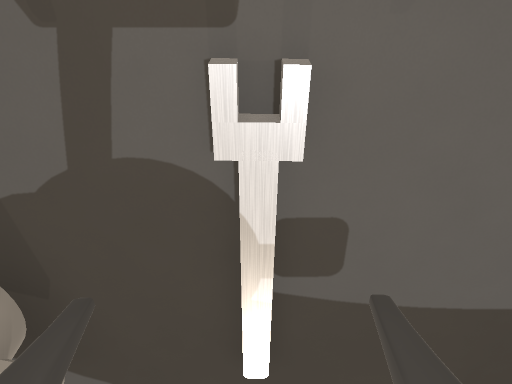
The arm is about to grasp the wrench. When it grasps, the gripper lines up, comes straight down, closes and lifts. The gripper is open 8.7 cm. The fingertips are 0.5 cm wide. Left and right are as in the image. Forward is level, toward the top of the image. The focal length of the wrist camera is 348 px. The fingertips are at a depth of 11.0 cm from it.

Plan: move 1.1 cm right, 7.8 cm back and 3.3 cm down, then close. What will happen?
It's held firmly, and lifts cleanly.
